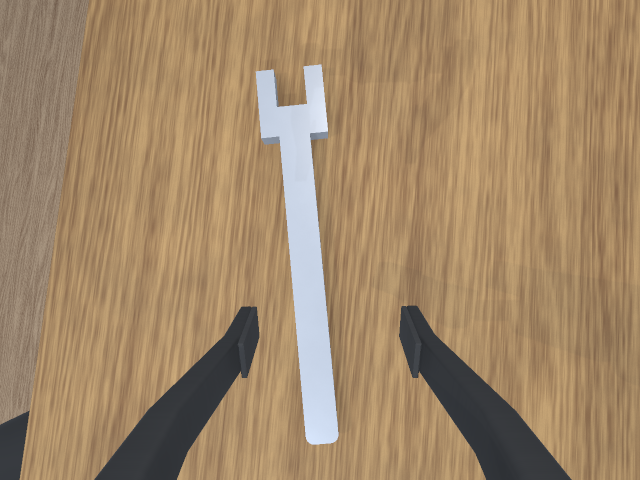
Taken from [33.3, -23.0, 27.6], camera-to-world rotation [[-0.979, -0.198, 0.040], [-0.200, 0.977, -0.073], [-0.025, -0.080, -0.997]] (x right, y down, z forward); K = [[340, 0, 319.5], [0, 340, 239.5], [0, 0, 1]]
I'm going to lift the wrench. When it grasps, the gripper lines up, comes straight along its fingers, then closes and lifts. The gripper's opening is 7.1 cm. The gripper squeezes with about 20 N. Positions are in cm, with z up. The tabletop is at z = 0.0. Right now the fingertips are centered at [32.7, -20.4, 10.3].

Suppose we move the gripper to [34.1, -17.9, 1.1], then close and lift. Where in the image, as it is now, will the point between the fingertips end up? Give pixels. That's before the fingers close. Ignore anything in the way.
[304, 330]

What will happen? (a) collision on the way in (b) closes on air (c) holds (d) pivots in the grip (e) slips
d
